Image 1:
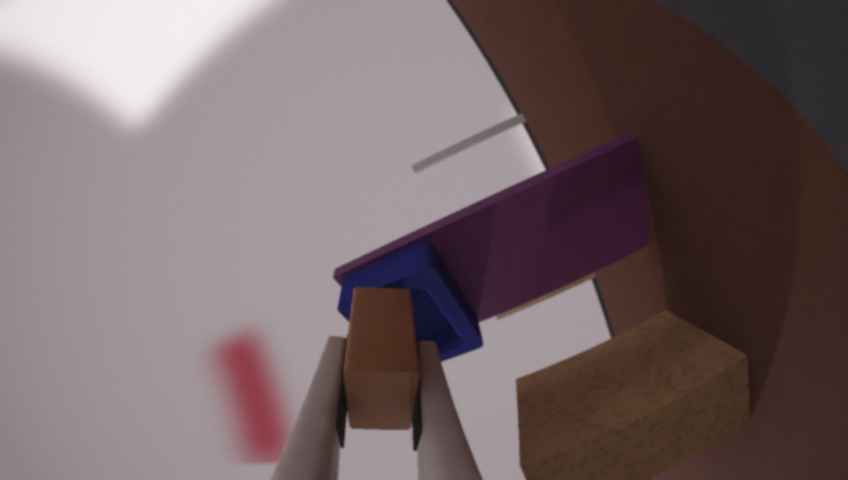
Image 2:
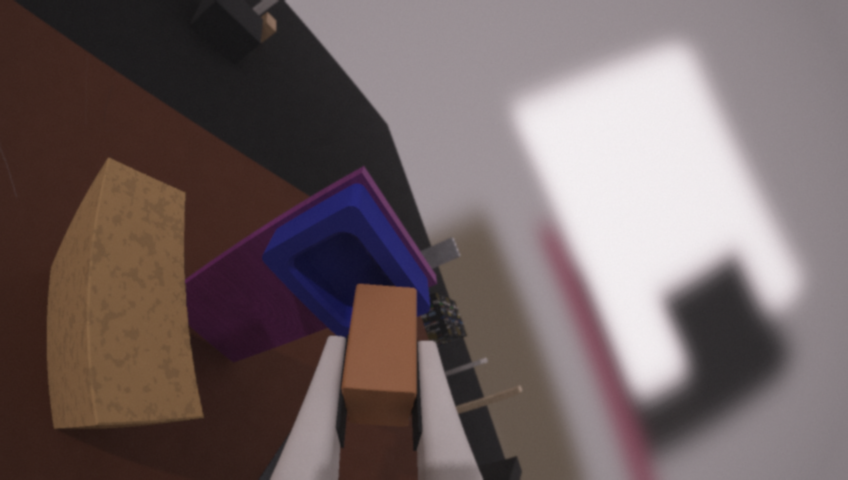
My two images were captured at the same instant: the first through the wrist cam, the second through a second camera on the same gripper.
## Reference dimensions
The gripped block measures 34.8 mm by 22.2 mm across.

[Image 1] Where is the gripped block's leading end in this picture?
(381, 321)
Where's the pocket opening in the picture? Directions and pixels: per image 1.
(415, 329)
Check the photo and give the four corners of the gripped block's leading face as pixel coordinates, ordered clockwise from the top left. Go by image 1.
(353, 286), (411, 288), (404, 350), (355, 349)
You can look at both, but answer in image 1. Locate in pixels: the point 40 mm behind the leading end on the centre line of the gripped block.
(380, 401)
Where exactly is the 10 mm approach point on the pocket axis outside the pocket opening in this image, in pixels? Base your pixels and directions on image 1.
(416, 347)
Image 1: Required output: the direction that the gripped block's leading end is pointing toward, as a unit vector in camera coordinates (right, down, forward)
[-0.08, -0.47, 0.88]
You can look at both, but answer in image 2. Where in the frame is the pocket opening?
(347, 285)
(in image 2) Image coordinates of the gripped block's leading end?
(384, 313)
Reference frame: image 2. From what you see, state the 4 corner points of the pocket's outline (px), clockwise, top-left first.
(287, 263), (347, 232), (405, 305), (348, 327)
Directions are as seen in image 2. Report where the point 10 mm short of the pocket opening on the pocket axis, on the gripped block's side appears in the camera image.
(344, 303)
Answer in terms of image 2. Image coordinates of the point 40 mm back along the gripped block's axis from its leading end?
(378, 406)
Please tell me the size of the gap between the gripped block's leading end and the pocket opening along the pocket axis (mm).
4.8 mm
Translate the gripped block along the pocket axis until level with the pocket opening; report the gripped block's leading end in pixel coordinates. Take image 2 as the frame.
(385, 305)
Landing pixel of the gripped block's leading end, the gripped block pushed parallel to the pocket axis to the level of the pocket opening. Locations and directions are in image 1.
(381, 313)
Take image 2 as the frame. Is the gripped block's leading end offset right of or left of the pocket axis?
right
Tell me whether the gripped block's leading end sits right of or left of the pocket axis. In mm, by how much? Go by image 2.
right, 16.0 mm
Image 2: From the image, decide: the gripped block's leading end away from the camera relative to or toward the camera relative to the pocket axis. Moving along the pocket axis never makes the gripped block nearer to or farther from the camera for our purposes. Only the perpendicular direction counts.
away
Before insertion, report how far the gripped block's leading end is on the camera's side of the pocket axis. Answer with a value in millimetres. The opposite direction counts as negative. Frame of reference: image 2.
-8.5
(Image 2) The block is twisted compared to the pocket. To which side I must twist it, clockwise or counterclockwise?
Counterclockwise
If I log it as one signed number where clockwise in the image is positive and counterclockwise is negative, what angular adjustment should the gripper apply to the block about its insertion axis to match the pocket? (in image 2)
-34°
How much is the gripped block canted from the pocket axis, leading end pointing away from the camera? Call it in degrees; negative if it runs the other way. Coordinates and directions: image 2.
-7
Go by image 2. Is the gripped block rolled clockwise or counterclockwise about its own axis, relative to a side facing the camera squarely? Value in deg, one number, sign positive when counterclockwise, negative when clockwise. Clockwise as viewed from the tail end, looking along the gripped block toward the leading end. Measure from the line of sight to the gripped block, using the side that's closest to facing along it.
1
